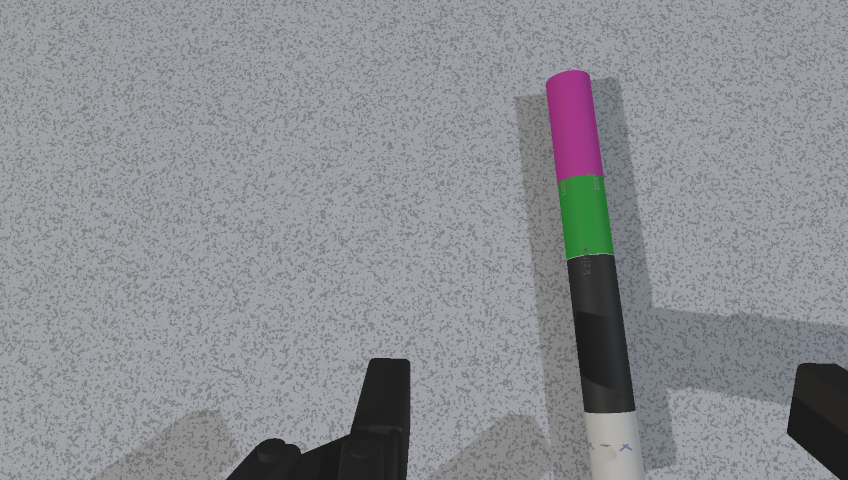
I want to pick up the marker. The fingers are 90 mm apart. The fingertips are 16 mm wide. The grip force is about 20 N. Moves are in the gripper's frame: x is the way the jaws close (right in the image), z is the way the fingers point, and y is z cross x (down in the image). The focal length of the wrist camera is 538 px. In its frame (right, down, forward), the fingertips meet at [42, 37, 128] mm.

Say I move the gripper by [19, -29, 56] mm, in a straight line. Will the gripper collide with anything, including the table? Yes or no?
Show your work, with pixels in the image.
Path of the gripper's tip: [599, 396] to [613, 232]
Height above the table: 59 mm to 21 mm
Nothing is in the way.
Answer: No

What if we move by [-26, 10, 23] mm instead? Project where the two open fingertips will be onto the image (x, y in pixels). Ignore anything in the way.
[321, 387] and [637, 391]

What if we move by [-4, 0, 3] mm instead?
[395, 389] and [767, 393]

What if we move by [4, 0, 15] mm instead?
[429, 367] and [770, 371]
